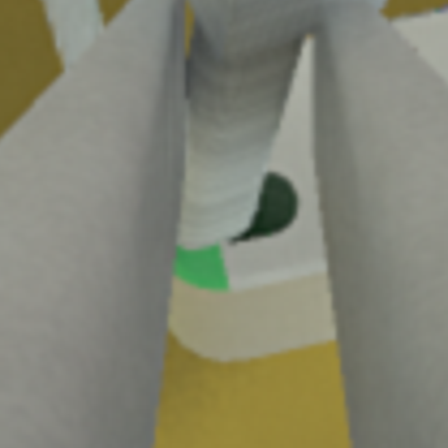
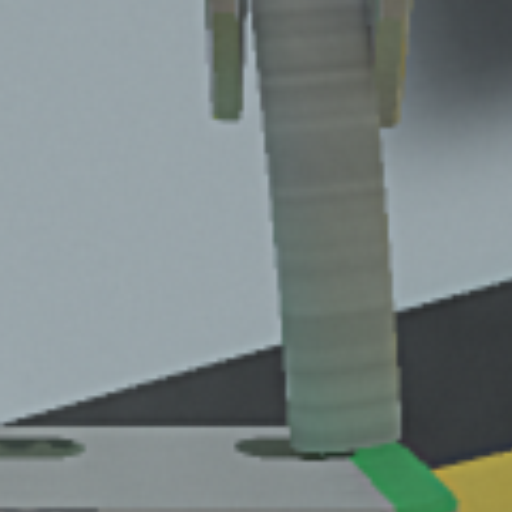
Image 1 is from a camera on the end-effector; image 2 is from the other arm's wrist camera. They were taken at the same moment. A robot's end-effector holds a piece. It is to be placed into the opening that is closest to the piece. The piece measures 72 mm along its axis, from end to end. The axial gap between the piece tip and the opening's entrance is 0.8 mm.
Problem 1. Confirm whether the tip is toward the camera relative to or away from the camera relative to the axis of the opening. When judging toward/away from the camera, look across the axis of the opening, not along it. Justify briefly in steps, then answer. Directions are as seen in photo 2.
Photo 2: tip at (346,439), opening at (295,448)
Photo 1: tip at (207,214), opening at (248,206)
Let g be the gap along the axis, d the offset away from photo 2's camera, and s the offset to the right in photo 2
s ≈ 4.5 mm
In photo 2 it looks 1.1 mm out along the axis: 0.97 g + 0.24 d = 1.1
In photo 1 it looks -0.8 mm out along the axis: 0.38 g - 0.92 d + 0.03 s = -0.8
Solving: g = 0.8 mm, d = 1.3 mm
Answer: away
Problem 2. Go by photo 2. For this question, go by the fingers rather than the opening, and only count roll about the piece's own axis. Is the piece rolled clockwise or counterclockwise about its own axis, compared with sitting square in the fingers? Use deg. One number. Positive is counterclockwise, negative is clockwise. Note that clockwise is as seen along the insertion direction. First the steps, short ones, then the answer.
Across its tip, its midline runs from (294,448) to (396,430)
Square in the fingers, that would run from (289,443) to (403,436)
So it's rolled about 24° counterclockwise
Answer: 24
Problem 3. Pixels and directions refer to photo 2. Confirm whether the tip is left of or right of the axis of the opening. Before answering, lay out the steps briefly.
Tip at (346,439), opening at (295,448)
Gap along the axis ≈ 0.8 mm
Pushed straight in, it lands at (345,448)
Its miss has a component of 50.5 px right
Scale that way ≈ 11.32 px/mm
Offset = 50.5 / 11.32 = 4.5 mm
Answer: right
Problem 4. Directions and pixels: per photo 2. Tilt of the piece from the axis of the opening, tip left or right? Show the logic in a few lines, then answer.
Tip at (346,439)
30 mm back along its center line: (318,96)
If it were straight, that would be at (362,95)
The difference has a component of 43.3 px left
At about 11.77 px/mm, that's 43.3 / 11.77 = 3.7 mm
Its back end leans asin(3.7 / 30) = 7° that way, so its tip points right
Answer: right
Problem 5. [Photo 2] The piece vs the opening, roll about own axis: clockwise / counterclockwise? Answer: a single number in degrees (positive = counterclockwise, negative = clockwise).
12
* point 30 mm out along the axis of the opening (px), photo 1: (245,81)
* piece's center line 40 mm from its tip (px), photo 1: (249,29)
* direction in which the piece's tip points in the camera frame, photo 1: [-0.10, 0.58, 0.81]
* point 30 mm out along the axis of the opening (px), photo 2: (309,102)
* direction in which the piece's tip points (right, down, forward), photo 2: [0.12, 0.95, 0.28]
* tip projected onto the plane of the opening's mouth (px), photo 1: (207,216)
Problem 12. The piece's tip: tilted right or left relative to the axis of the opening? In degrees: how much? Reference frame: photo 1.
left, 7°
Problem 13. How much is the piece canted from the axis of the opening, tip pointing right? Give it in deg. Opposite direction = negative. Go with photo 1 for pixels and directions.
-7
